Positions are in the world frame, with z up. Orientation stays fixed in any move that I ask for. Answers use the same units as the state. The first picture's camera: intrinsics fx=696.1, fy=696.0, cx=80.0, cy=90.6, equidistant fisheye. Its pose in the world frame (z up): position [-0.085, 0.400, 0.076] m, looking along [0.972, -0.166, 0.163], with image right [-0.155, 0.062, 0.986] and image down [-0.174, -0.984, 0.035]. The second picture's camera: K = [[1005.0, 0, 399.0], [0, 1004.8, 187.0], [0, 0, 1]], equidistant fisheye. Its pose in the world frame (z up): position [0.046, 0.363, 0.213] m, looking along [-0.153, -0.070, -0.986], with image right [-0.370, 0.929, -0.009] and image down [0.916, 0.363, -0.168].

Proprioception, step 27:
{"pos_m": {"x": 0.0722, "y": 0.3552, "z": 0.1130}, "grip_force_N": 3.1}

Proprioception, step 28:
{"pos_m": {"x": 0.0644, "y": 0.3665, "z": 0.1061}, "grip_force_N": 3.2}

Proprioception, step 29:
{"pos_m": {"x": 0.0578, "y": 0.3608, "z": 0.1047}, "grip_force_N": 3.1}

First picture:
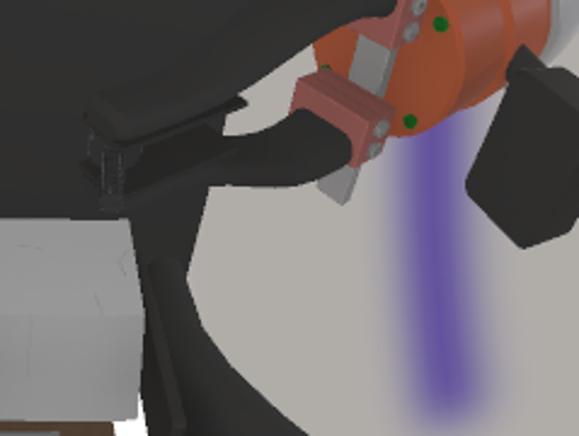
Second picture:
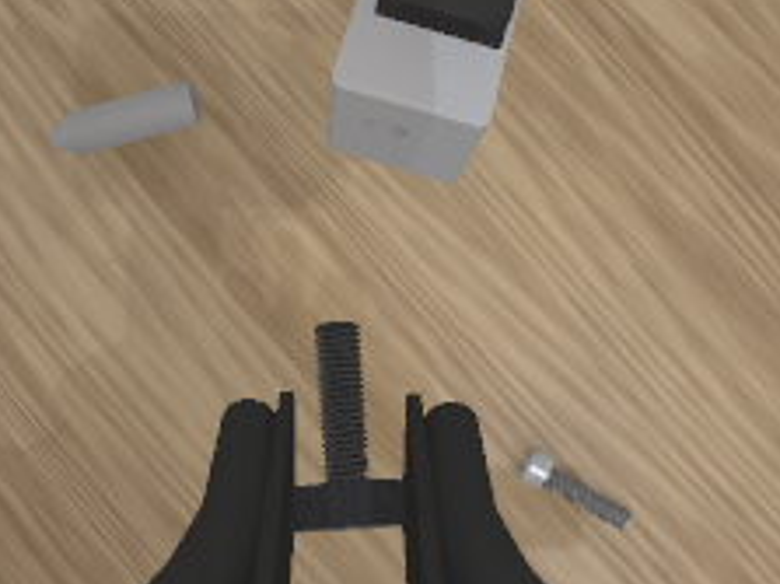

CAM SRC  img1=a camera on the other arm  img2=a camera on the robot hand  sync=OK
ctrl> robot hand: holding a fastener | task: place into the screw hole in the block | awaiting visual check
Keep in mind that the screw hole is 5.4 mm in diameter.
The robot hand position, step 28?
{"x": 0.0644, "y": 0.3665, "z": 0.1061}
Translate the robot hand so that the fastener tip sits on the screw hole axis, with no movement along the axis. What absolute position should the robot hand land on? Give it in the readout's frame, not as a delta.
{"x": 0.0591, "y": 0.3593, "z": 0.0966}
